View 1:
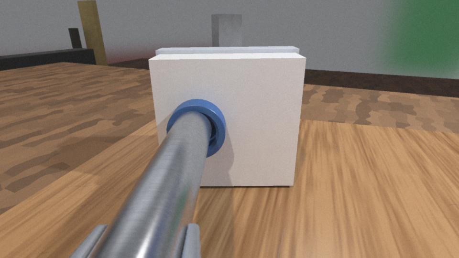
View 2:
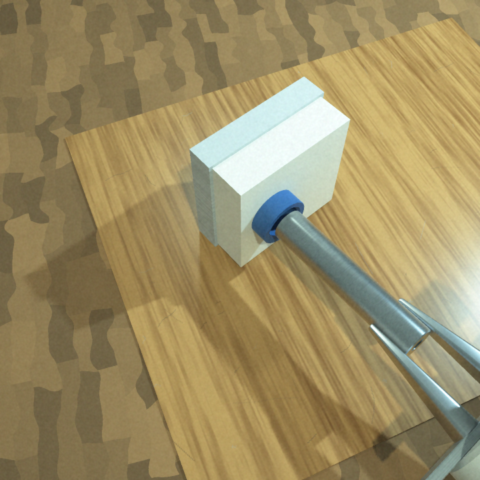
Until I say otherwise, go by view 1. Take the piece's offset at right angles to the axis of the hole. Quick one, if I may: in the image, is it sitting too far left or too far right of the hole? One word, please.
left

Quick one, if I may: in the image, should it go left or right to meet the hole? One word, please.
right

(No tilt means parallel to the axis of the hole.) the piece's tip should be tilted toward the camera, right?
yes

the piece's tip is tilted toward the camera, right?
no

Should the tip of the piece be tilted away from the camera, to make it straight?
No

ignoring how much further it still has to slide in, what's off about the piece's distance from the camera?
it's too close

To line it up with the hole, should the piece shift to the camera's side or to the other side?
the other side

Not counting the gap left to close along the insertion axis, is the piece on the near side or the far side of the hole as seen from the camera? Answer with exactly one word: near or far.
near

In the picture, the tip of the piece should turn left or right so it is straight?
left
